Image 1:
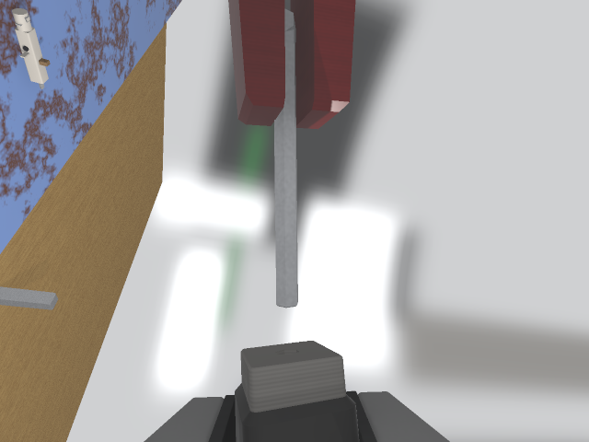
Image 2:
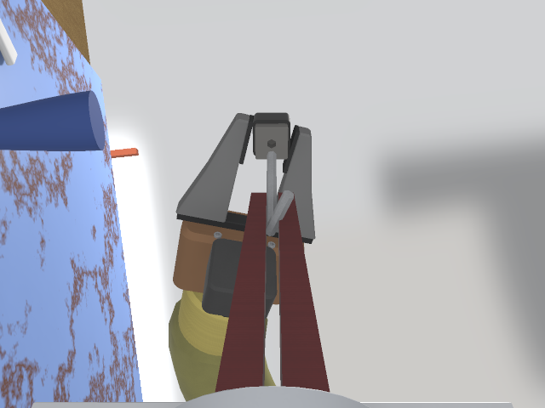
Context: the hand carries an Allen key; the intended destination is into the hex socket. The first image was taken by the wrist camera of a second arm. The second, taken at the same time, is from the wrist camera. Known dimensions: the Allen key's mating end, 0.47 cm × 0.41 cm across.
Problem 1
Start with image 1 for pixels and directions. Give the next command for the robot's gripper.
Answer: Tilt the Allen key's rear end 3° left and 13° farther from the camera, pivoting on its tip. Roll it 21° counterclockwise, as seen from its rear end. Shift the Allen key 0.6 mm left and 2.3 mm farther from the camera. Then slide it straight in.
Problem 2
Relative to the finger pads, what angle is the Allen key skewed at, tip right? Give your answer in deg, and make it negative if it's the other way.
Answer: 0
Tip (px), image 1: [287, 304]
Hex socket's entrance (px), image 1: [287, 351]
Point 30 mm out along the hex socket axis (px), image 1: [278, 206]
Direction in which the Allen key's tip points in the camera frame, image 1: [0.01, 1.00, 0.02]
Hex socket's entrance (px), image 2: [271, 143]
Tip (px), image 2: [271, 154]
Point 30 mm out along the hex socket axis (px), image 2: [271, 165]
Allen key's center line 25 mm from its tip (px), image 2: [271, 184]
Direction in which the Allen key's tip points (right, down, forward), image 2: [0.00, -0.64, 0.77]
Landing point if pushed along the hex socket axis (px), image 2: [271, 148]
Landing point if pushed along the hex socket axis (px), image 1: [290, 354]
